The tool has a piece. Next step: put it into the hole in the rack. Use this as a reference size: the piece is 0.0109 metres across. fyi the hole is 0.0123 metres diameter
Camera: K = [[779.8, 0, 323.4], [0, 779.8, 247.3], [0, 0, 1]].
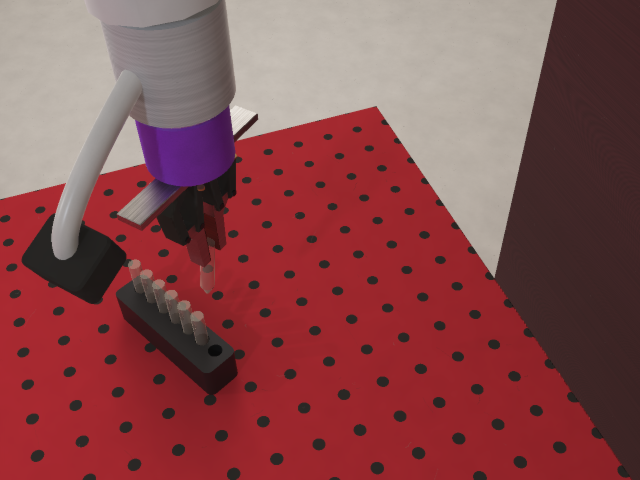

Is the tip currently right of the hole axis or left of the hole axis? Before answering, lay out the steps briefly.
Tip at (207, 292), hole at (215, 350)
Gap along the axis ≈ 71.7 mm
Pushed straight in, it lands at (218, 345)
Its miss has a component of 4.1 px right
Scale that way ≈ 1.2 px/mm
Offset = 4.1 / 1.2 = 3.4 mm
Final answer: right
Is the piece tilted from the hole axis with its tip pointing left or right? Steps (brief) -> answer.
Tip at (207, 292)
30 mm back along its center line: (207, 268)
If it were straight, that would be at (202, 266)
The difference has a component of 4.6 px right
At about 1.36 px/mm, that's 4.6 / 1.36 = 3.4 mm
Its top leans asin(3.4 / 30) = 7° that way, so its tip points left
Final answer: left
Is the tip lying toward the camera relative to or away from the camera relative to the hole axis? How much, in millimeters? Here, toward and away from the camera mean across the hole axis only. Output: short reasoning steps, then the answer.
Tip at (207, 292), hole at (215, 350)
Gap along the axis ≈ 71.7 mm
Pushed straight in, it lands at (218, 345)
Its miss has a component of 3.9 px away from the camera
Scale that way ≈ 0.97 px/mm
Offset = 3.9 / 0.97 = 4.0 mm
Final answer: away, 4.0 mm
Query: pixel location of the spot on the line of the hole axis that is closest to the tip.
(204, 297)
